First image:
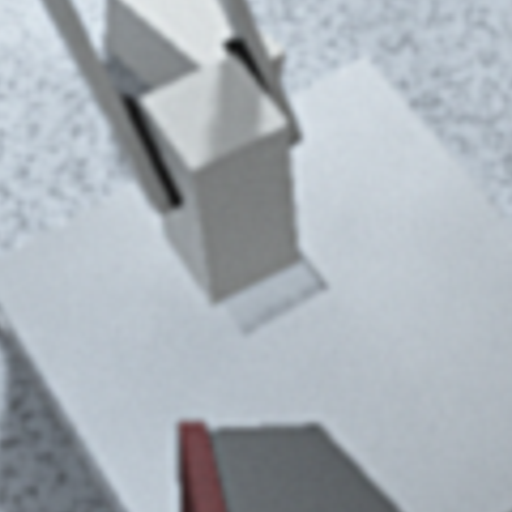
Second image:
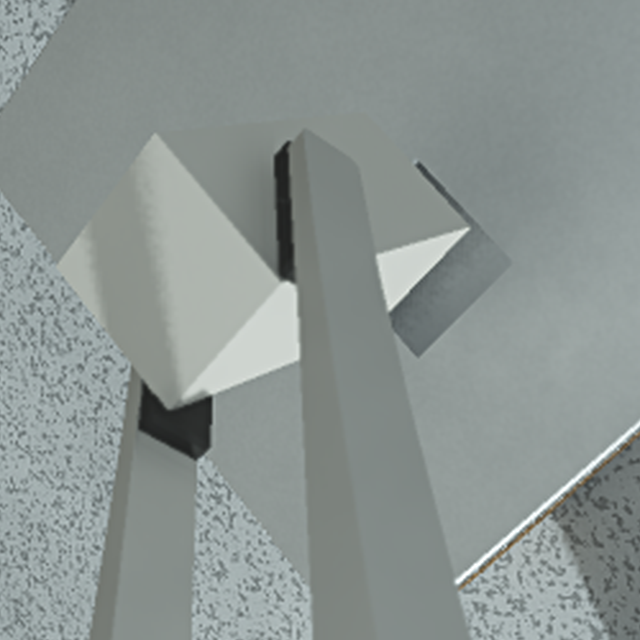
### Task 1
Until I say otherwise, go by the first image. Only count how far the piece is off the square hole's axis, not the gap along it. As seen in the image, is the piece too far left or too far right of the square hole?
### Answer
Too far left

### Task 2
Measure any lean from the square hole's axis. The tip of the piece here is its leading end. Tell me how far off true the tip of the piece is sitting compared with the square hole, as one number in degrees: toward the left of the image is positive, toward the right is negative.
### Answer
2°

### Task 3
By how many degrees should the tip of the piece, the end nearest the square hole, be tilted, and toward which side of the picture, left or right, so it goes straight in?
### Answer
2° to the right

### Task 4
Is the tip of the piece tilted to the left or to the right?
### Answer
The tip is tilted to the left.

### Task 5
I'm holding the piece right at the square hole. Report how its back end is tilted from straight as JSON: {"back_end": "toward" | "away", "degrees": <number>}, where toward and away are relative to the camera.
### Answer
{"back_end": "away", "degrees": 2}

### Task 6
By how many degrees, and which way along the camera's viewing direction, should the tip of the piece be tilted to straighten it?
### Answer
2° away from the camera

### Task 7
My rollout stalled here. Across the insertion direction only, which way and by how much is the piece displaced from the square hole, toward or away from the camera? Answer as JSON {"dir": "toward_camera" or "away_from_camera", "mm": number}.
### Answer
{"dir": "toward_camera", "mm": 4.2}
